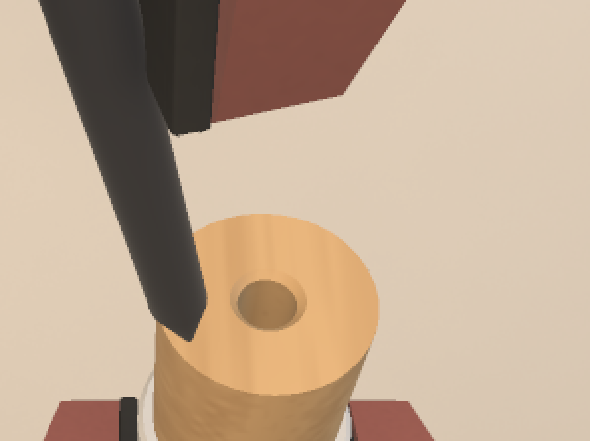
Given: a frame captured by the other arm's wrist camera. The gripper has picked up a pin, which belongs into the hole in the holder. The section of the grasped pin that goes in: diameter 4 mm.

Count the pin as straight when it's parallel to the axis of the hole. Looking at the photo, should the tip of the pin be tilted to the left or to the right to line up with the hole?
To the left.
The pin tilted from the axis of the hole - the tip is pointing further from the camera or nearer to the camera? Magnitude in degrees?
Further, 10 degrees
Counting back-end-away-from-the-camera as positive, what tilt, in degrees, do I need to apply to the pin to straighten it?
10 degrees
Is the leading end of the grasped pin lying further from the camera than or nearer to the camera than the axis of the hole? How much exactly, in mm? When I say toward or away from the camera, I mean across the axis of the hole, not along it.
Nearer, 4.6 mm
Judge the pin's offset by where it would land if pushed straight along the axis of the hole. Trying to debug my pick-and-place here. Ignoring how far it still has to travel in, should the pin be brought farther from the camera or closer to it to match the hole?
Farther
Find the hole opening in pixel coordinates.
[268, 299]
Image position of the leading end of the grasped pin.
[189, 338]
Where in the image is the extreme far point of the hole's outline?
[271, 275]
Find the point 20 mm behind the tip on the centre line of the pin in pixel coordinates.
[143, 185]
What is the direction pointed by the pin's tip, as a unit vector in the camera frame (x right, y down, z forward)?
[0.18, 0.34, 0.92]
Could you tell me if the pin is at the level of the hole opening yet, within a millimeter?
Yes
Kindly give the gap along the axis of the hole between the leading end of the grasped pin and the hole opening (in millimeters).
0.2 mm
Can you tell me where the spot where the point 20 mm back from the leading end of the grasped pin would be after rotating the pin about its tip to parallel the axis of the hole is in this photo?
[206, 140]
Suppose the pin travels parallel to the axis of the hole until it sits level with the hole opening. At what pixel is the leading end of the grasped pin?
[188, 340]
